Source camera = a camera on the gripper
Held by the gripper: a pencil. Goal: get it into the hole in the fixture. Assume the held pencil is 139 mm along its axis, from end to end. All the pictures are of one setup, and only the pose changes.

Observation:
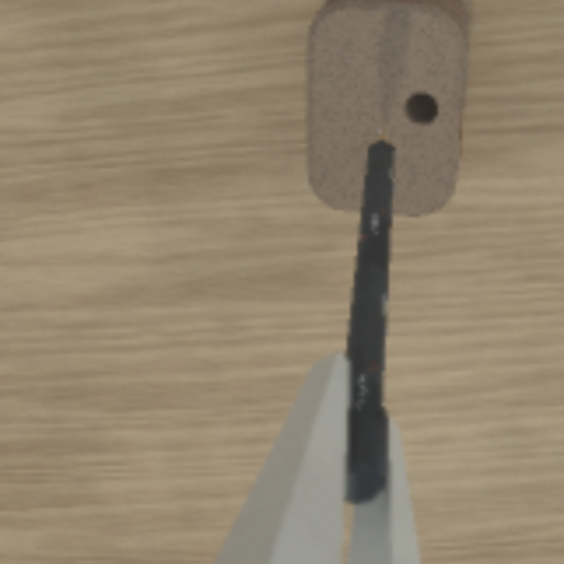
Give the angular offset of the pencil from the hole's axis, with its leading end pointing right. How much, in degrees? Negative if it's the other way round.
-5
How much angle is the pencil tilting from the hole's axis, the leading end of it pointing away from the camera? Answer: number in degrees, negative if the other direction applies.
-2
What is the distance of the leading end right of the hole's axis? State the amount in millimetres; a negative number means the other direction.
-8.3
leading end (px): (383, 128)

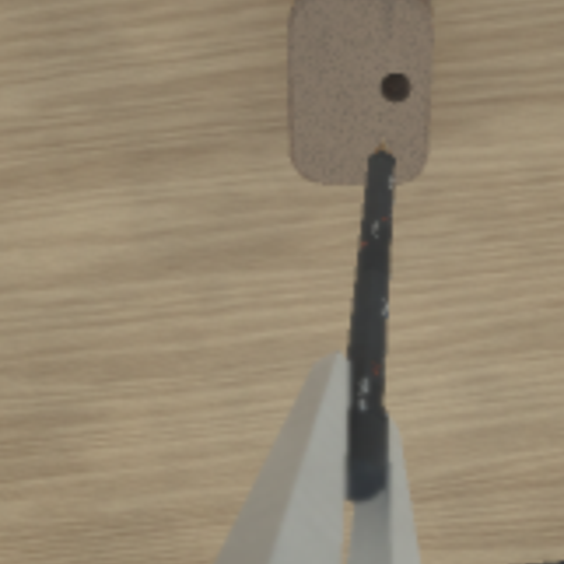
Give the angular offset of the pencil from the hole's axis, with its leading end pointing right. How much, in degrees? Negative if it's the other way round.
1
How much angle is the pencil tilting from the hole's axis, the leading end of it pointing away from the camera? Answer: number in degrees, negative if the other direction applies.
1
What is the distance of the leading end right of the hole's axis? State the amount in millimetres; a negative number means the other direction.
-2.9
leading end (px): (383, 139)

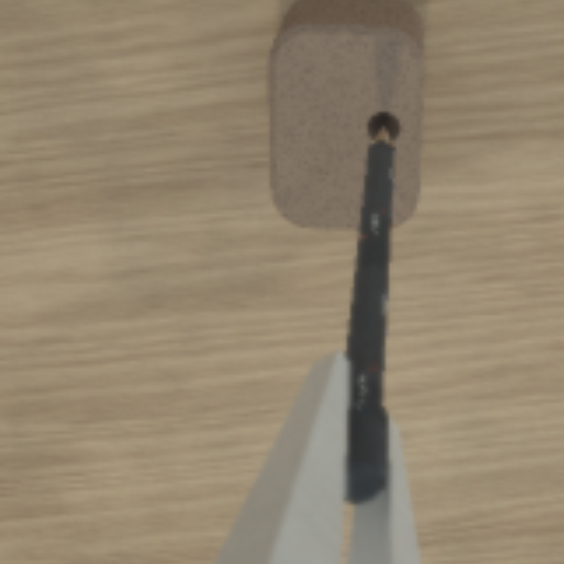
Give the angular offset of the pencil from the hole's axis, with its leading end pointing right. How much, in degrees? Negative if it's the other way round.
0
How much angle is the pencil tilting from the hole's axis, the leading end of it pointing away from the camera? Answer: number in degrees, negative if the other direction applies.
0
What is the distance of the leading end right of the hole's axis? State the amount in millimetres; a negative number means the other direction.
0.0
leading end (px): (383, 128)

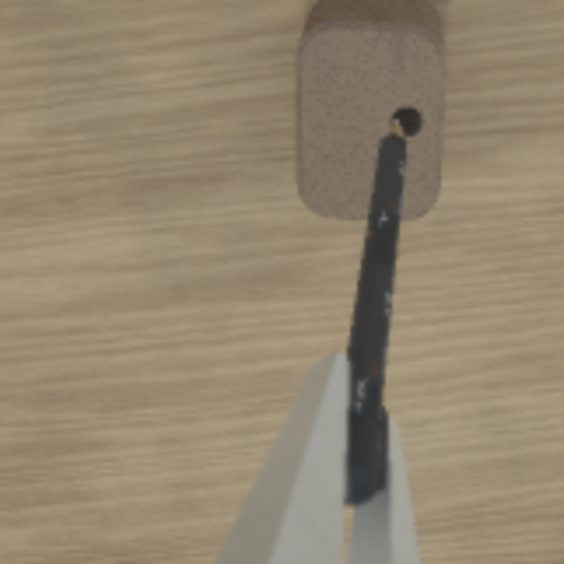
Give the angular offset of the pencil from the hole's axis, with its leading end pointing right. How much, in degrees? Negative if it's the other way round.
2
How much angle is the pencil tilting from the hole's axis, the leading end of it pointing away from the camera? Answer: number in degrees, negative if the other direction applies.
-1
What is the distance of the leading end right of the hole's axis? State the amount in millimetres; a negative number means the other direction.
-2.7
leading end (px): (396, 120)

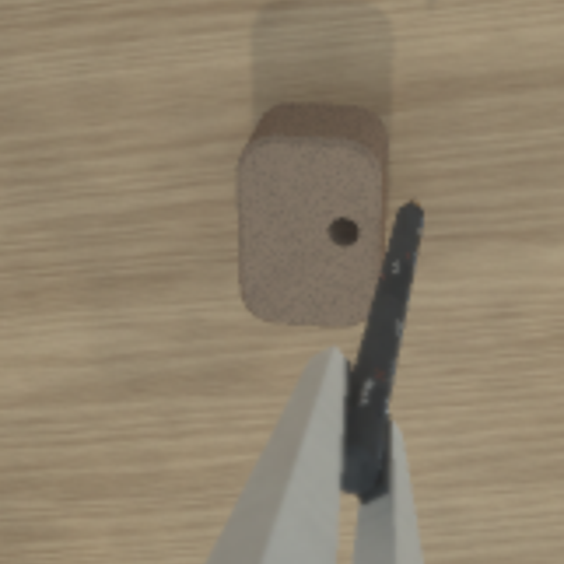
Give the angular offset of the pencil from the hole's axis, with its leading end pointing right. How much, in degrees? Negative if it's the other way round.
3
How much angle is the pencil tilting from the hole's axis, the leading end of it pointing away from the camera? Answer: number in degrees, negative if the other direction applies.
6
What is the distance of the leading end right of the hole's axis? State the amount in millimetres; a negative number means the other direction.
18.4
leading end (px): (415, 197)

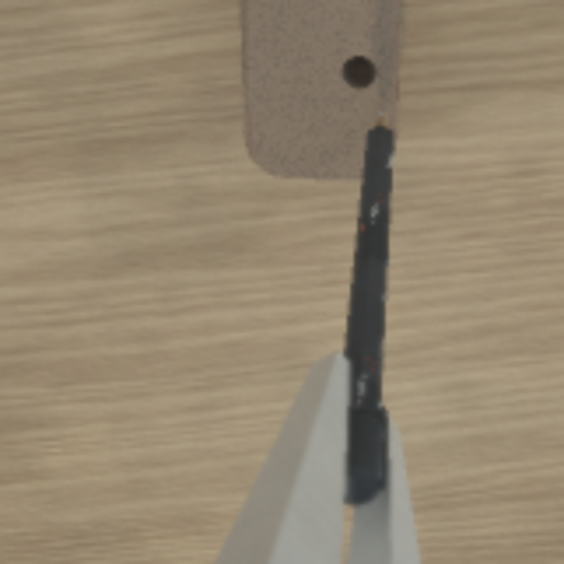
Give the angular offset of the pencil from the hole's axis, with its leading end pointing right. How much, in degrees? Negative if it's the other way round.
0
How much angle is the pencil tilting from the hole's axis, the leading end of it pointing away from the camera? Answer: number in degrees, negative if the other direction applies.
-2
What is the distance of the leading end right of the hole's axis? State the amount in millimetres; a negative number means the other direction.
7.6
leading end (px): (382, 111)

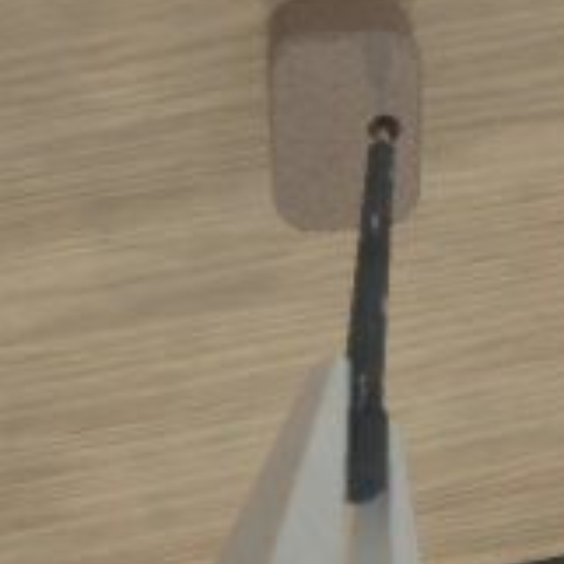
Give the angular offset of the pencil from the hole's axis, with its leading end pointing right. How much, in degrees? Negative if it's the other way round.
6
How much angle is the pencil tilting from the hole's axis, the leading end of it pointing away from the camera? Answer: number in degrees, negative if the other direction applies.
5
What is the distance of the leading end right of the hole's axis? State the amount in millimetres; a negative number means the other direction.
-0.2
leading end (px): (383, 128)

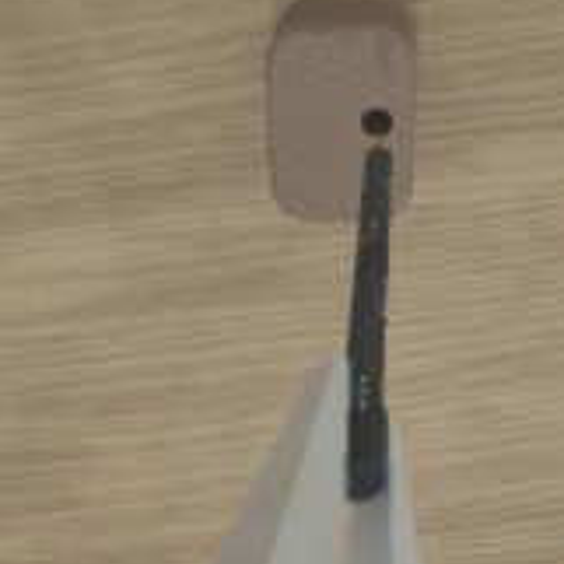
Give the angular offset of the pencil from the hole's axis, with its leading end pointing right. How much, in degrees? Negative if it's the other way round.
0
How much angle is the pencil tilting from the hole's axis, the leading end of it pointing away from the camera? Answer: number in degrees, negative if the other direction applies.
1
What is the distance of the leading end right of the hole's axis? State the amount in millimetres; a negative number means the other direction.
1.3
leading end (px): (380, 135)
